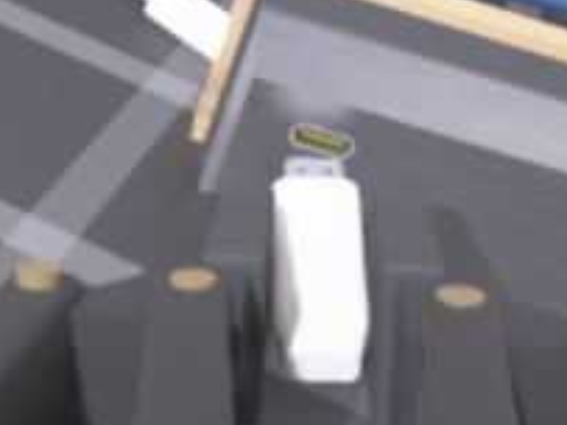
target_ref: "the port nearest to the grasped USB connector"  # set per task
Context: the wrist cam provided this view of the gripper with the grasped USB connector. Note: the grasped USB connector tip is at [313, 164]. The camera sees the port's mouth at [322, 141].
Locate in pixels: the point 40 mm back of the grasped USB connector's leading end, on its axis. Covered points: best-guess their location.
[321, 363]
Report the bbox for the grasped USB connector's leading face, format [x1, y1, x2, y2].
[285, 157, 342, 172]
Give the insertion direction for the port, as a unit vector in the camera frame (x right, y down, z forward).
[0.10, -0.49, 0.87]
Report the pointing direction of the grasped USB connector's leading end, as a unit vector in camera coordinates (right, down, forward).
[0.05, -0.53, 0.84]
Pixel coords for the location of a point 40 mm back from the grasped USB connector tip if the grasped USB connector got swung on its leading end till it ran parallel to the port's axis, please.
[306, 349]
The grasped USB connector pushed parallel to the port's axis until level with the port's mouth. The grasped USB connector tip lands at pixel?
[314, 139]
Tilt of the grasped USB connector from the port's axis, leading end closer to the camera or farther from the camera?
closer
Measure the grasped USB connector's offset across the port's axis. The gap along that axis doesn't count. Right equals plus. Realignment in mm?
1.1 mm
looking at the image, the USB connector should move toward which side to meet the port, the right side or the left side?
the right side
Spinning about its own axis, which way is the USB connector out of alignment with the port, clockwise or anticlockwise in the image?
It's out anticlockwise.
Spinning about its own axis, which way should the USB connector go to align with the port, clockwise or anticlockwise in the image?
It should go clockwise.
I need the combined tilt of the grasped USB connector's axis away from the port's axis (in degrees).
4.0°
